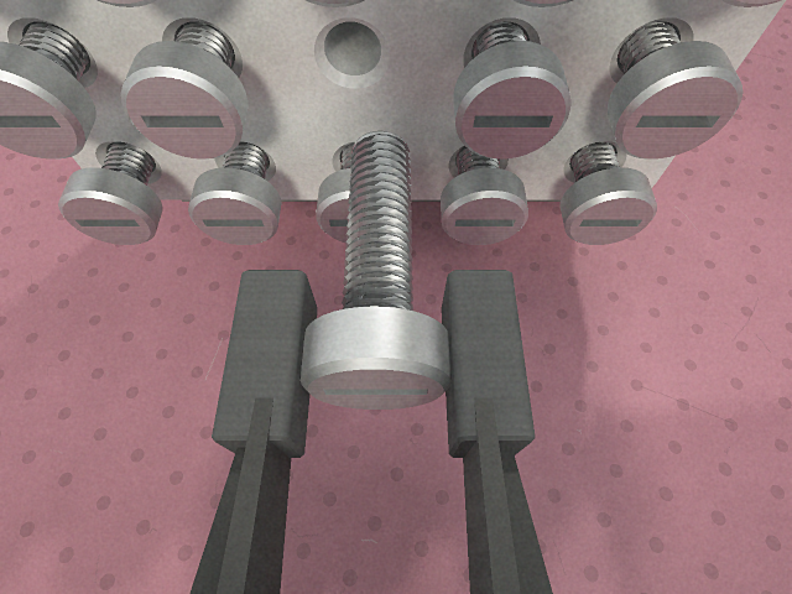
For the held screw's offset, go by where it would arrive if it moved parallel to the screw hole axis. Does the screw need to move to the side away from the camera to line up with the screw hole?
No

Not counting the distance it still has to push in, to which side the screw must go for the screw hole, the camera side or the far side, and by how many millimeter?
To the camera side, 2.4 mm.

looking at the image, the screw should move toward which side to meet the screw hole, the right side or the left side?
the left side

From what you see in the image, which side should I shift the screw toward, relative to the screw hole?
The left
